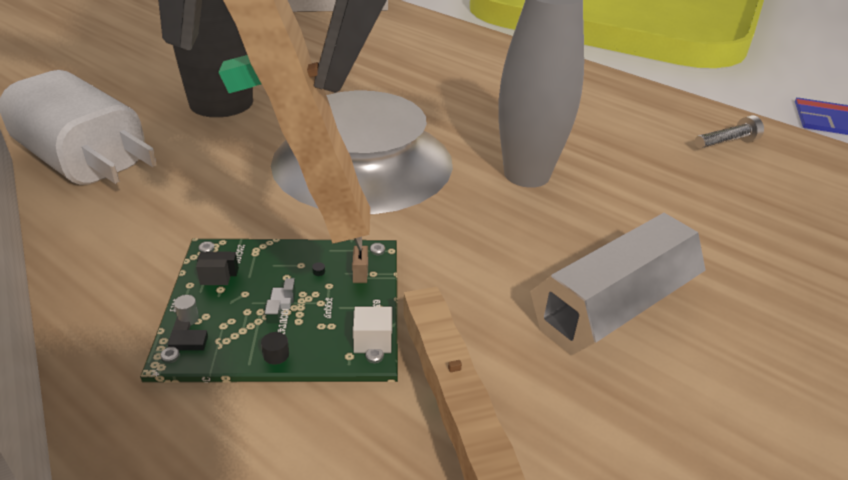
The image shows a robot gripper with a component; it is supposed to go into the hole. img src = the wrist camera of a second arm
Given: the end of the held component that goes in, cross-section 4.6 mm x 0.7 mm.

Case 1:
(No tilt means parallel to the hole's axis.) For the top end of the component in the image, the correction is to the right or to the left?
right

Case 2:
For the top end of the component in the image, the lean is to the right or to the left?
left

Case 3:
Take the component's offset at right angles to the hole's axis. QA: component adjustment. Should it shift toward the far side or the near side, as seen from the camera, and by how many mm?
Far side, 27.0 mm
